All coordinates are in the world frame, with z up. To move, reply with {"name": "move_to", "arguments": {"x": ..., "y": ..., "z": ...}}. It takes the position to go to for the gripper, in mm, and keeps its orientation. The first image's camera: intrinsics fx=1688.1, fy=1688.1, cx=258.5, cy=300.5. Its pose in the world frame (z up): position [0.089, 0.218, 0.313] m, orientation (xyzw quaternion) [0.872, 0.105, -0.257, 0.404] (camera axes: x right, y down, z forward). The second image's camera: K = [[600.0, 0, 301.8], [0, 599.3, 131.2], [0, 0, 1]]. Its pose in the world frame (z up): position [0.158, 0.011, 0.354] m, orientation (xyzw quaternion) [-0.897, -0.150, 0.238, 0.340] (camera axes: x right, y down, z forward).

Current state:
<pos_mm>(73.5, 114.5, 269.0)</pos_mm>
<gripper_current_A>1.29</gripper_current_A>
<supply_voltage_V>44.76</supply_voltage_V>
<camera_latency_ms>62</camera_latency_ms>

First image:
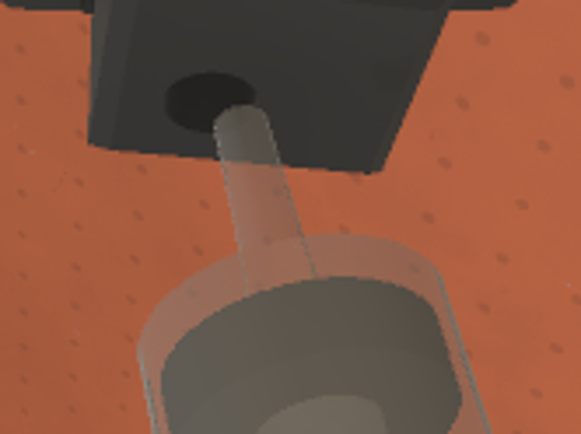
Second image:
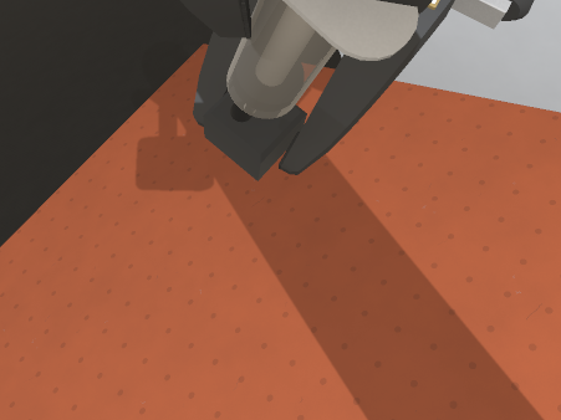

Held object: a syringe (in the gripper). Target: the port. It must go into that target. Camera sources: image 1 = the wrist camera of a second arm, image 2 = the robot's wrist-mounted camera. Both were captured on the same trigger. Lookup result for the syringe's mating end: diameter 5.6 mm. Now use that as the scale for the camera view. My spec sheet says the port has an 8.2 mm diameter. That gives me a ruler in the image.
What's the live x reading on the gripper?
73.5 mm
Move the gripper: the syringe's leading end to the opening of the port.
{"name": "move_to", "arguments": {"x": 69.6, "y": 113.8, "z": 267.6}}
